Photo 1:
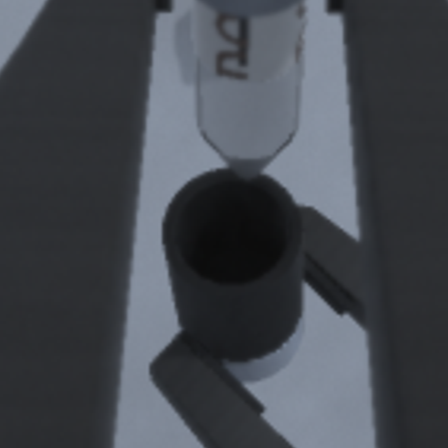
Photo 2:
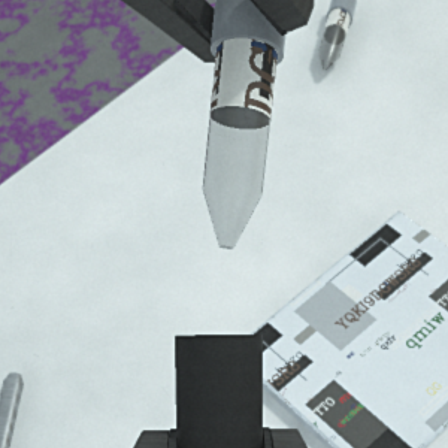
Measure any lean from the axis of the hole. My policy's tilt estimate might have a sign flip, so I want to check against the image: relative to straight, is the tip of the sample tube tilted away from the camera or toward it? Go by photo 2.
The tip is tilted toward the camera.
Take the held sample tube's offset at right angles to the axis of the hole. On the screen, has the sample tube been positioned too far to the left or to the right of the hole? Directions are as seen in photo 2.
It has been positioned too far to the right.
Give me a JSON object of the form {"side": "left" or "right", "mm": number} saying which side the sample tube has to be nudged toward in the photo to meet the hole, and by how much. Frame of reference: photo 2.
{"side": "left", "mm": 2}
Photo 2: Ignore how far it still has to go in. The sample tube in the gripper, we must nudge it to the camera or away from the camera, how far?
Away from the camera, 2 mm.
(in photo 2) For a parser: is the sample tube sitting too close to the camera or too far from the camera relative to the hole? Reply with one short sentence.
It is too close to the camera.
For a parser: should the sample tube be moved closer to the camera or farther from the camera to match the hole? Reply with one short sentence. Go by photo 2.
It should be moved farther from the camera.
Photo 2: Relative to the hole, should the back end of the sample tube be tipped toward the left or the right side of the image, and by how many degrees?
Toward the left side, 7 degrees
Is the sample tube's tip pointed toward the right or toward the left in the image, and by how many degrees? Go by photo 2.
Toward the left, 7°
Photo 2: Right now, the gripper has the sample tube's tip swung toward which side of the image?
Left
